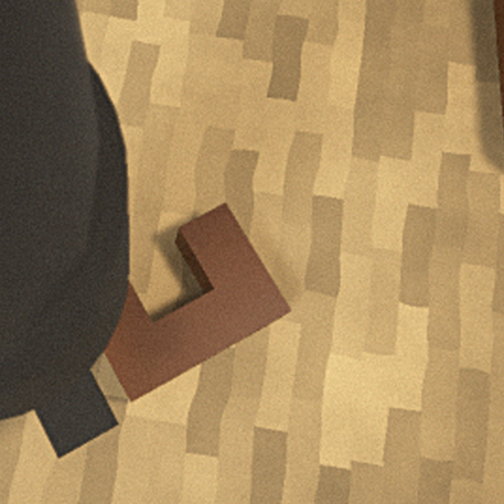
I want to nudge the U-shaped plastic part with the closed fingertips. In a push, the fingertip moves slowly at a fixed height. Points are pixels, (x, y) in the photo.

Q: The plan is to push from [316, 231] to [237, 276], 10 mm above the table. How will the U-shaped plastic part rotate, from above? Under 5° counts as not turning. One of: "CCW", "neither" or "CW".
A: neither

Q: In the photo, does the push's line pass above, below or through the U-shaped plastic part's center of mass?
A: Through it

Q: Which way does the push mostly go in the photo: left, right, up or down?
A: left
